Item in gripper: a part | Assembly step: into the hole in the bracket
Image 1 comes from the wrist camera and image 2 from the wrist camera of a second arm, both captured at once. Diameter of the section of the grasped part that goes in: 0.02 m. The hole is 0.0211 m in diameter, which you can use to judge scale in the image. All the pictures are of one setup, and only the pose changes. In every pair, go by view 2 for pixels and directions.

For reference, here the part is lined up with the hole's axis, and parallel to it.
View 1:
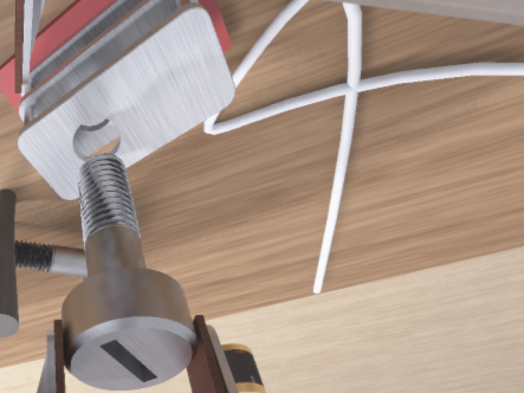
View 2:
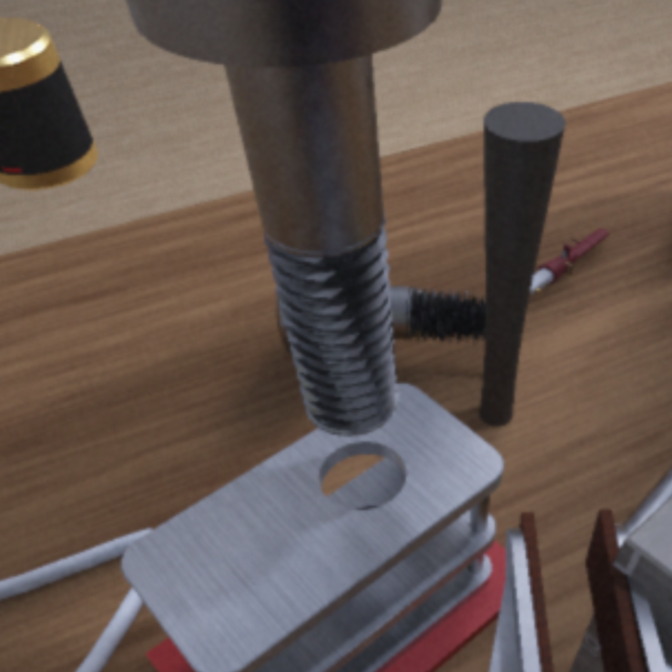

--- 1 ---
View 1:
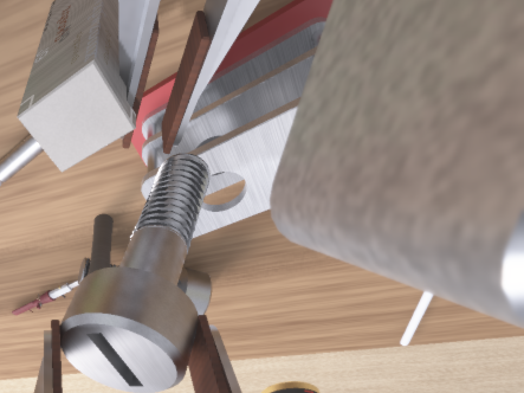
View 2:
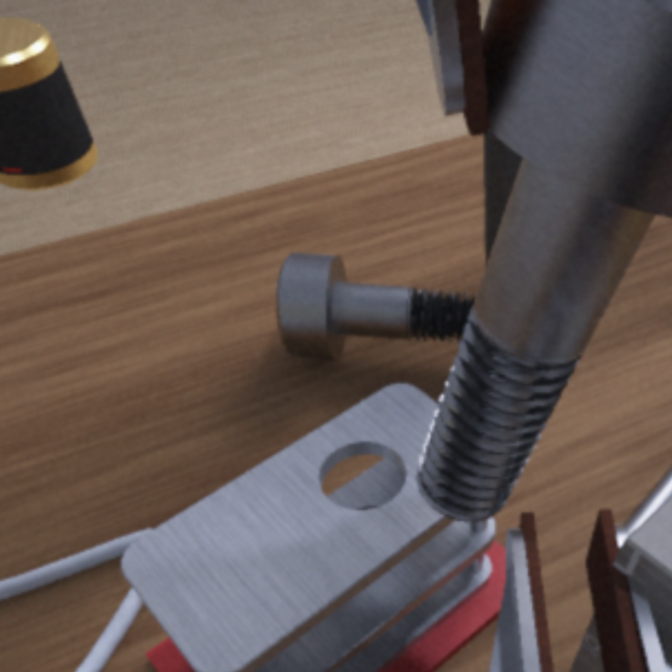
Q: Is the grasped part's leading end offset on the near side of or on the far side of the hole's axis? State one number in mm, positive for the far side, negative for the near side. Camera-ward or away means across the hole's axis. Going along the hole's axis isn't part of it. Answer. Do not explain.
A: -17.8
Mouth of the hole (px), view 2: [362, 474]
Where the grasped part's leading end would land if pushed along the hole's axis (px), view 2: [458, 529]

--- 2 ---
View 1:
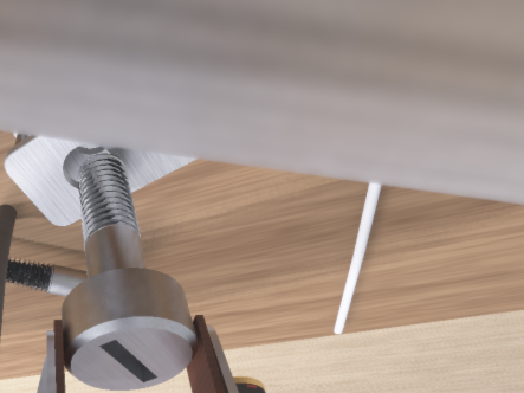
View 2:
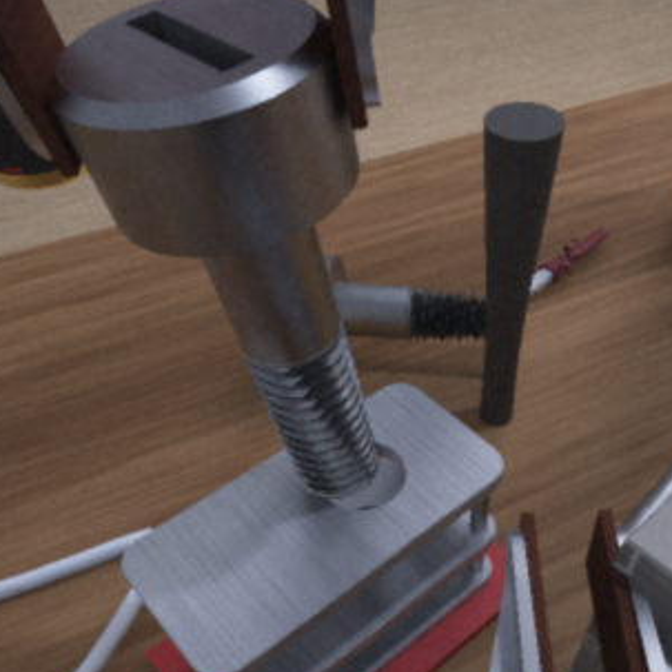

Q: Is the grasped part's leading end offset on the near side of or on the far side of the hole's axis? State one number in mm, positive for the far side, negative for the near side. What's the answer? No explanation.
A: +2.1
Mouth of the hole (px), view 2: [362, 474]
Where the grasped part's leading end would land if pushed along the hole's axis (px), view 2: [340, 471]

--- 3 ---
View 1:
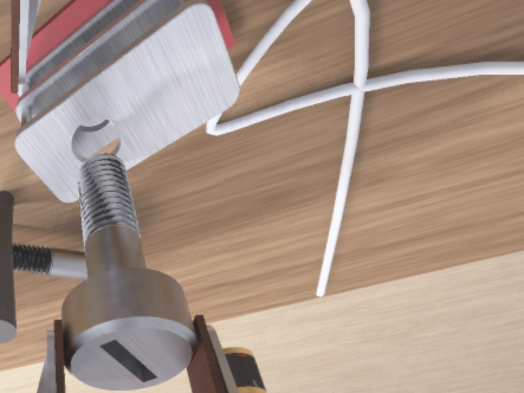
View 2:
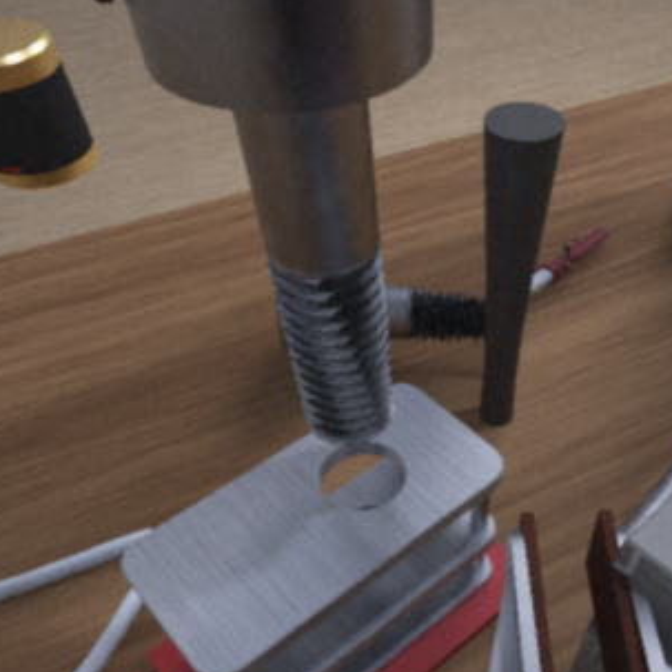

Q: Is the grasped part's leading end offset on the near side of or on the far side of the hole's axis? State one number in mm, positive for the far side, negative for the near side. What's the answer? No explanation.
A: +3.0
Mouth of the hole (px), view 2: [362, 474]
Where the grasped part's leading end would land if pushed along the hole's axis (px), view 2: [358, 465]

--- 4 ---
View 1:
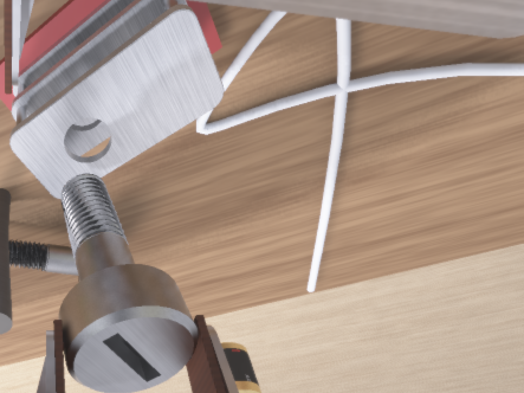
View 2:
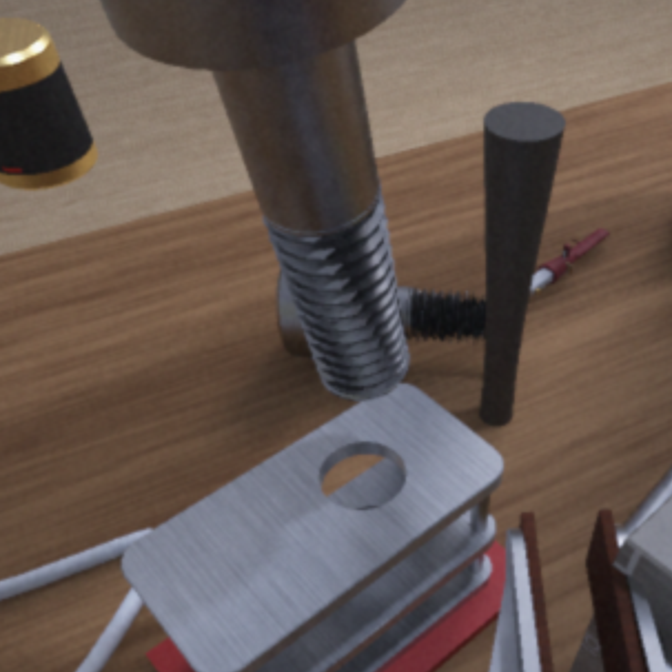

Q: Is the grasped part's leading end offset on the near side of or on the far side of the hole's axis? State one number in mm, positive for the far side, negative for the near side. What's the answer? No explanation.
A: +7.5
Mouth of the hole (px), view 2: [362, 474]
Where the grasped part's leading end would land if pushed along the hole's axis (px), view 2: [374, 449]
